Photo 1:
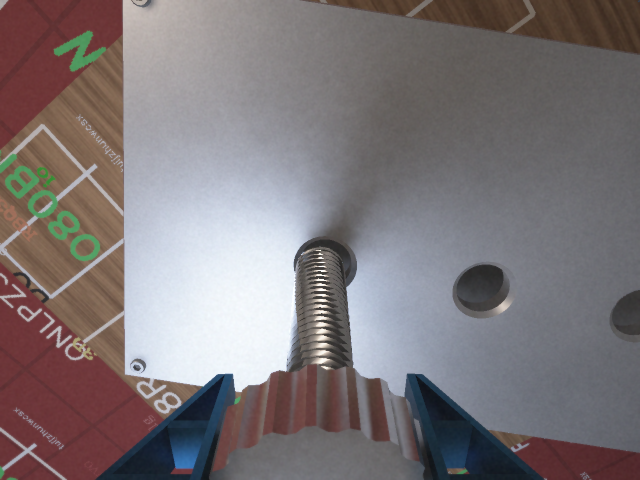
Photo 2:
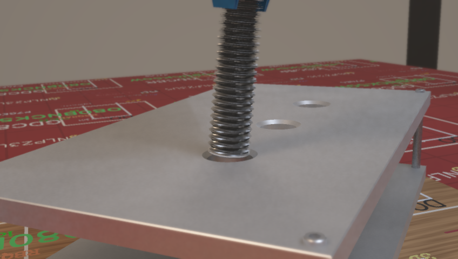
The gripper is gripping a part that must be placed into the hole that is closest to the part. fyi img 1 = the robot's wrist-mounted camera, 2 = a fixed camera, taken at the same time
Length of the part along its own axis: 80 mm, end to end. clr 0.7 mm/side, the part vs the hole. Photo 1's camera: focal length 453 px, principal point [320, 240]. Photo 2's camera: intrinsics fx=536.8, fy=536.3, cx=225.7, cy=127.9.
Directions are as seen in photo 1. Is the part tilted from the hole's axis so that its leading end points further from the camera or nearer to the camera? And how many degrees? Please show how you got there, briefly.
Leading end at [320, 267]
50 mm back along its center line: [320, 377]
If it were straight, that would be at [309, 359]
The difference has a component of 18.2 px further from the camera
At about 3.74 px/mm, that's 18.2 / 3.74 = 4.9 mm
Its back end leans asin(4.9 / 50) = 6° that way, so its leading end points nearer to the camera
Answer: 6 degrees nearer
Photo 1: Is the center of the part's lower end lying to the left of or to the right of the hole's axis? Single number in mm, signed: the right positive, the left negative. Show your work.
Leading end at [320, 267], hole at [325, 266]
Gap along the axis ≈ 1.0 mm
Pushed straight in, it lands at [320, 266]
Its miss has a component of 5.1 px to the left
Scale that way ≈ 3.07 px/mm
Offset = 5.1 / 3.07 = 1.7 mm
Answer: -1.7
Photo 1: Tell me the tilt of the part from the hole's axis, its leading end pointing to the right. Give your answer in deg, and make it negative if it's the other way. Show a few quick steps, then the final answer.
Leading end at [320, 267]
50 mm back along its center line: [320, 377]
If it were straight, that would be at [309, 359]
The difference has a component of 11.9 px to the right
At about 4.48 px/mm, that's 11.9 / 4.48 = 2.7 mm
Its back end leans asin(2.7 / 50) = 3° that way, so its leading end points to the left
Answer: -3
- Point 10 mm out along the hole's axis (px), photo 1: [324, 279]
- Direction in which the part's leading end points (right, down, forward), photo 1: [0.00, -0.45, 0.90]
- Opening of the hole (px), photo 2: [229, 154]
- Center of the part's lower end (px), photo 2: [228, 152]
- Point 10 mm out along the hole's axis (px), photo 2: [229, 128]
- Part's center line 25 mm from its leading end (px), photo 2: [234, 85]
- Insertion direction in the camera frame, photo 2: [0.03, 0.97, 0.23]
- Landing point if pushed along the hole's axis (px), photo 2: [228, 155]
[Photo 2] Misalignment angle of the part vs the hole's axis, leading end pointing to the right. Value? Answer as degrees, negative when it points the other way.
-6
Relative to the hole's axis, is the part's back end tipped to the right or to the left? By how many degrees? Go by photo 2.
6 degrees right
